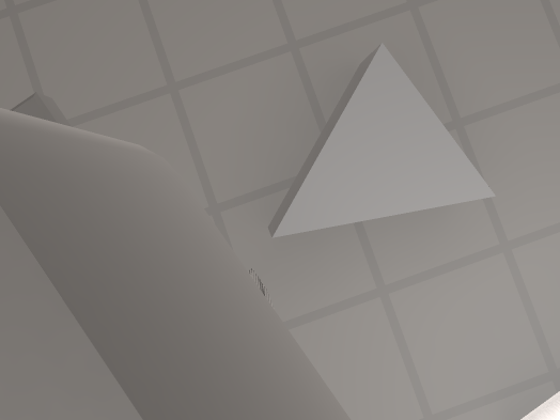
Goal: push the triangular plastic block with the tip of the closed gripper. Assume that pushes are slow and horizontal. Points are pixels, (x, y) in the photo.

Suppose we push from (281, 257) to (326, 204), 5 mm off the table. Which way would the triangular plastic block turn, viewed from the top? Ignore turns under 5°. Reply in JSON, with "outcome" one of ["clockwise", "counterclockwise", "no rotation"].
{"outcome": "clockwise"}
